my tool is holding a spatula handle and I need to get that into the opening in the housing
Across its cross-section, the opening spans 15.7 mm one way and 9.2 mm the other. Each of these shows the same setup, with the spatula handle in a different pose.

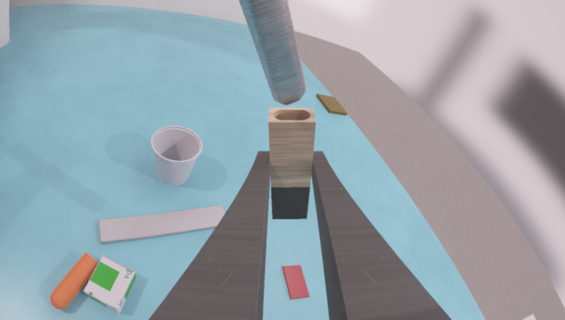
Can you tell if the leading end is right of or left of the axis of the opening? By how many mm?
0.3 mm left
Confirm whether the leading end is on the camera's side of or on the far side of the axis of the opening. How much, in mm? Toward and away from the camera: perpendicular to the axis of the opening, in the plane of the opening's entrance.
0.5 mm to the camera's side
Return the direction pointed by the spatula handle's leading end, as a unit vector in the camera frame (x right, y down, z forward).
[0.20, 0.50, 0.84]

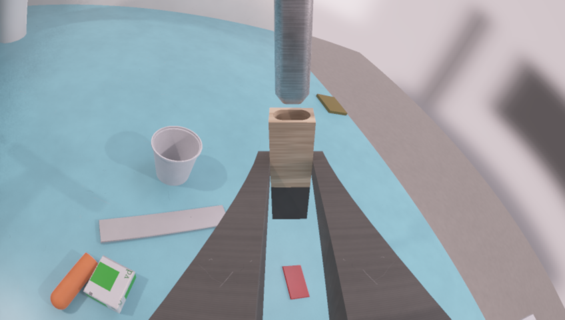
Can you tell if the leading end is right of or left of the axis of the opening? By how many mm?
0.0 mm
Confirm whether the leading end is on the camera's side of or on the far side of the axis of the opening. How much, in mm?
0.0 mm
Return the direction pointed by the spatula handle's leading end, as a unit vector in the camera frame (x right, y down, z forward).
[0.00, 0.78, 0.63]

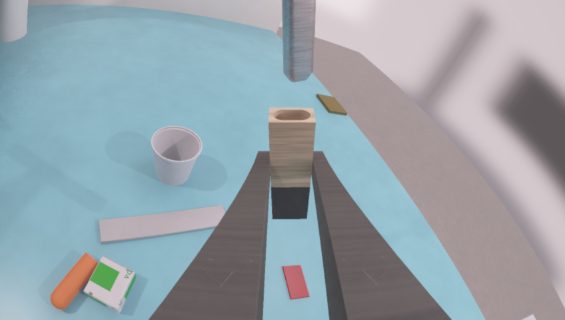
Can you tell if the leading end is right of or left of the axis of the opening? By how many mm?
2.5 mm right
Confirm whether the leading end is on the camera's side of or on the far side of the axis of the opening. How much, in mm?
13.3 mm to the far side
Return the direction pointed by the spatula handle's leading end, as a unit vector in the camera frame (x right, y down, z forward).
[0.02, 0.72, 0.69]

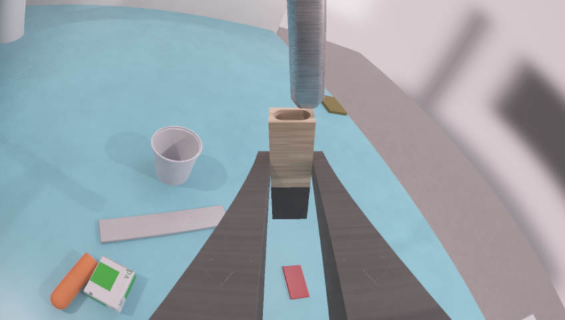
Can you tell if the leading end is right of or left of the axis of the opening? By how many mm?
6.4 mm right
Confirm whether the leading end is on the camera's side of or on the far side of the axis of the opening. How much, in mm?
0.5 mm to the camera's side
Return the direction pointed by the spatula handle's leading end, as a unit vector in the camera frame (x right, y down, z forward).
[0.05, 0.77, 0.64]

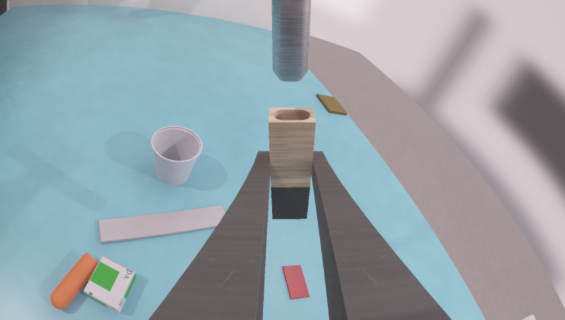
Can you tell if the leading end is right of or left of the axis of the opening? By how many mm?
0.8 mm left
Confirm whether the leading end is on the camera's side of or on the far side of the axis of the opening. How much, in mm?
0.1 mm to the camera's side
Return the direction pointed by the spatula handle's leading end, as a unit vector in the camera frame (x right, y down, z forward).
[0.00, 0.77, 0.63]

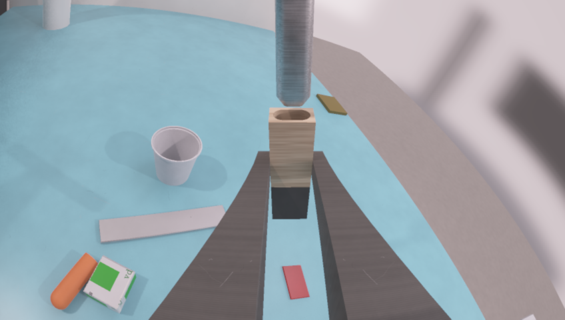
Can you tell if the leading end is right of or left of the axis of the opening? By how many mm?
0.5 mm right
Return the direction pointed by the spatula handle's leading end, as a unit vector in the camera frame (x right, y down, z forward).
[0.00, 0.78, 0.63]

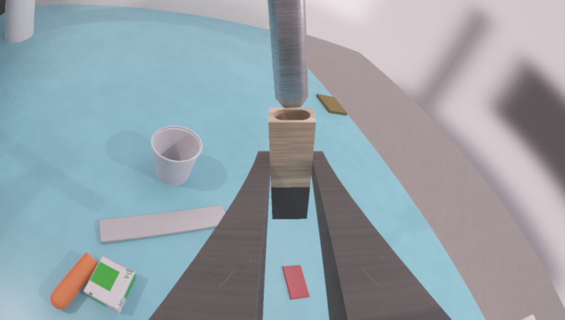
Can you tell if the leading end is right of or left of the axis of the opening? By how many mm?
0.1 mm right
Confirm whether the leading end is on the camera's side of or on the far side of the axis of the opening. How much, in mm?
2.1 mm to the far side
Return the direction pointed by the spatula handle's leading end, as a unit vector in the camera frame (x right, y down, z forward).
[0.06, 0.81, 0.58]

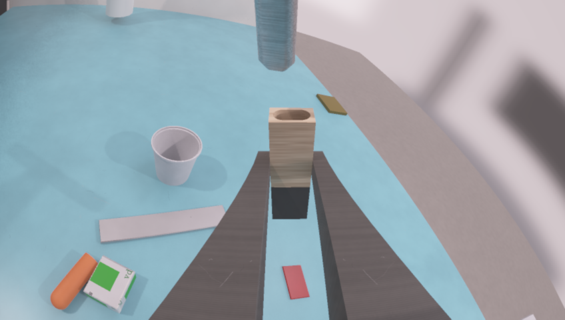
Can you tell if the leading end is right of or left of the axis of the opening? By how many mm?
6.1 mm left
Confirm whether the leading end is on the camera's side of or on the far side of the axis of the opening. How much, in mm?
0.3 mm to the camera's side
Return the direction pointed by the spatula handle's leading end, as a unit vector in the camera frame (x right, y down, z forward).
[-0.01, 0.49, 0.87]
